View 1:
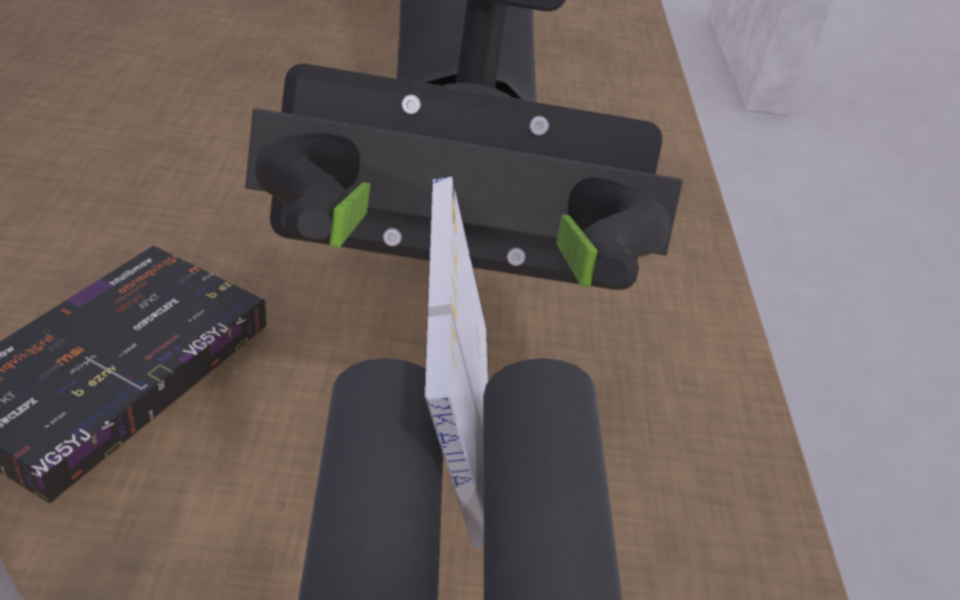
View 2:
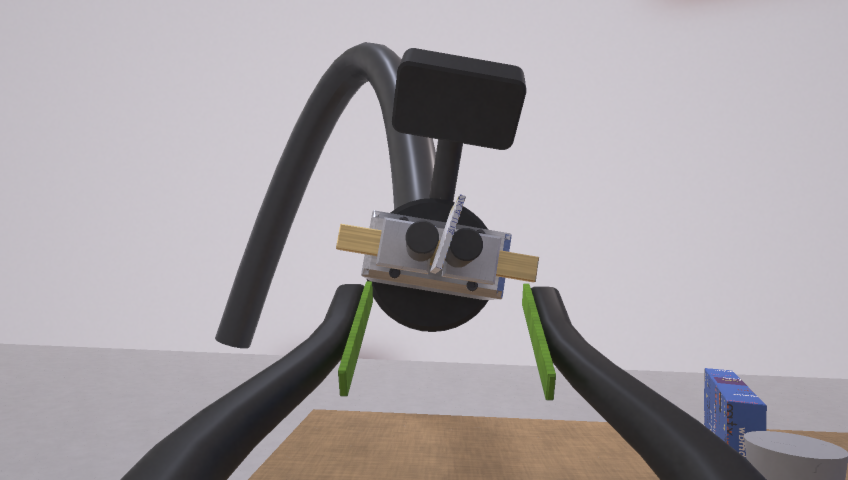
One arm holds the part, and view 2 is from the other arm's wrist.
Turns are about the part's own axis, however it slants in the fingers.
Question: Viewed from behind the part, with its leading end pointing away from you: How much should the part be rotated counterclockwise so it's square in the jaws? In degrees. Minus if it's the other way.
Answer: -9.3
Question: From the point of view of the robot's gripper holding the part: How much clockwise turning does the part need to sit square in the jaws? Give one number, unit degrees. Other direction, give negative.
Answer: 9.3
